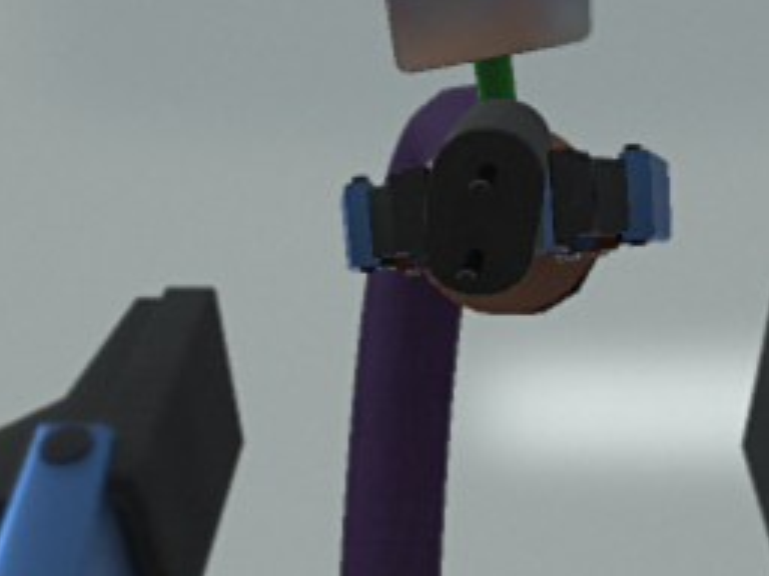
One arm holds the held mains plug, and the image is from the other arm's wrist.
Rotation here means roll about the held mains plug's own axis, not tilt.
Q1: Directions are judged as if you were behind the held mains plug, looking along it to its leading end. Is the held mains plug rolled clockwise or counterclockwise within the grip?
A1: Counterclockwise
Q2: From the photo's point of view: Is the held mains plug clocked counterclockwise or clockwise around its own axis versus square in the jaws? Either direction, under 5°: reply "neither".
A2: Clockwise
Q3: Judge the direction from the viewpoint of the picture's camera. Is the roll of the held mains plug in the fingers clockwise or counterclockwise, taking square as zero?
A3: Clockwise
